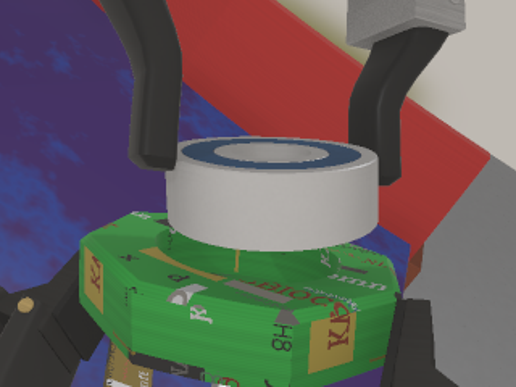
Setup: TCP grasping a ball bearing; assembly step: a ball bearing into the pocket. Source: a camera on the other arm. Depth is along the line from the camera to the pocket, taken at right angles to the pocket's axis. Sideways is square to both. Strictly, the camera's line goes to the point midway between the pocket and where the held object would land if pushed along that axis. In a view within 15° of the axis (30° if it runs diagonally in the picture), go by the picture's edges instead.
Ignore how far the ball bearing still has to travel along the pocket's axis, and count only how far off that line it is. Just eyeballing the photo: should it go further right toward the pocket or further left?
It should go further left.
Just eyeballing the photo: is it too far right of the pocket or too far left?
It's too far right.
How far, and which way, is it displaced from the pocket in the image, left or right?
5.2 mm right
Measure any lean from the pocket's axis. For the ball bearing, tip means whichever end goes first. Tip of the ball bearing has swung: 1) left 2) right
2
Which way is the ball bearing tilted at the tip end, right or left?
Right
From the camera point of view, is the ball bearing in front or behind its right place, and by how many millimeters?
In front, 17.3 mm
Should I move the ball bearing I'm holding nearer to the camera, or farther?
I should move it farther.
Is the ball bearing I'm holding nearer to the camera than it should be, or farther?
It's nearer than it should be.
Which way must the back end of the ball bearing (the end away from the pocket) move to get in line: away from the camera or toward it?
Away from the camera
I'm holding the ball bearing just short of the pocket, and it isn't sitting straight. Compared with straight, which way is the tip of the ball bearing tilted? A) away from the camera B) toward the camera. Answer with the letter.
A
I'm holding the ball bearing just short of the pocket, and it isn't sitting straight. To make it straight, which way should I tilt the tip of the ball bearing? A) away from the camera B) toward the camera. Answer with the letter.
B
